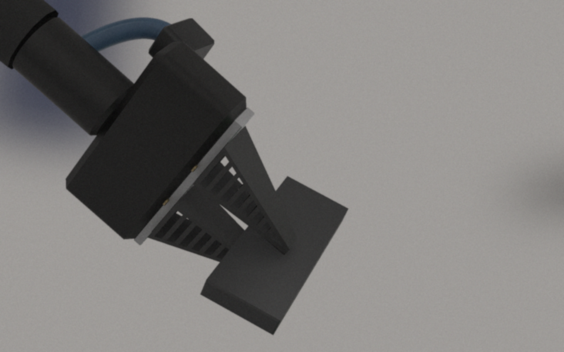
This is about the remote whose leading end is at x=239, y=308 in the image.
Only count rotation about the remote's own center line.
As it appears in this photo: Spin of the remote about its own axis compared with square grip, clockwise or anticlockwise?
Anticlockwise

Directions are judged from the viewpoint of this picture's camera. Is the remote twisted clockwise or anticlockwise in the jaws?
Anticlockwise
